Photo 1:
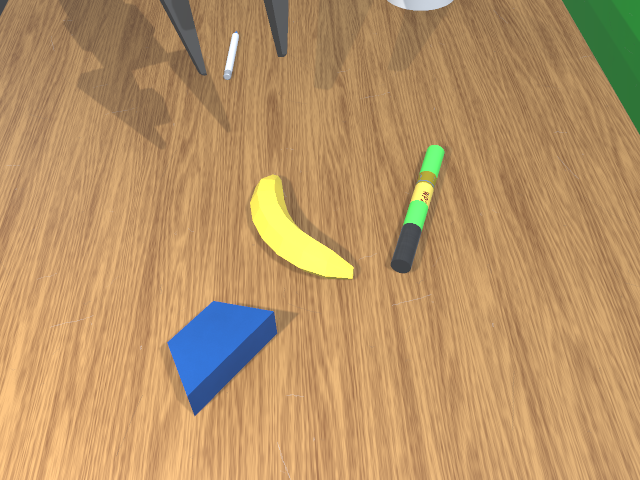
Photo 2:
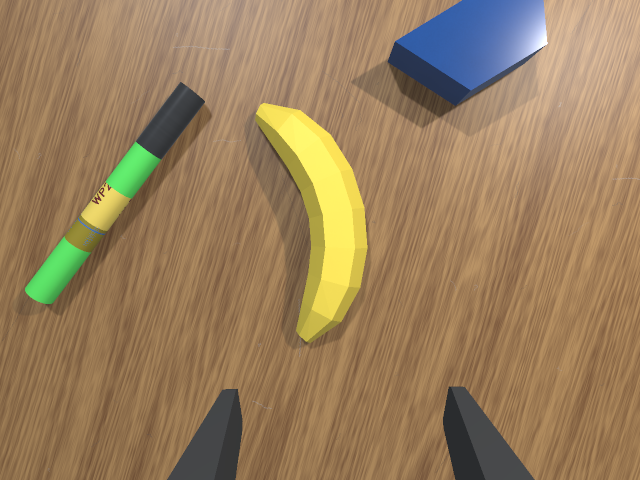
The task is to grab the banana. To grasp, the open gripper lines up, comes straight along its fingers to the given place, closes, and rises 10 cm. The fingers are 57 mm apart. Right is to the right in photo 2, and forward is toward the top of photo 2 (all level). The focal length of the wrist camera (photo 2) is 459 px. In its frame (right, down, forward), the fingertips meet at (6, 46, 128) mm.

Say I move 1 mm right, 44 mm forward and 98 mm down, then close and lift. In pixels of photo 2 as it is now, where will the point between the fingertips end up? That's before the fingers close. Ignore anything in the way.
(336, 240)

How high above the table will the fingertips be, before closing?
35 mm

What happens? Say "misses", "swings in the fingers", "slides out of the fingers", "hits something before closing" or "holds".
misses
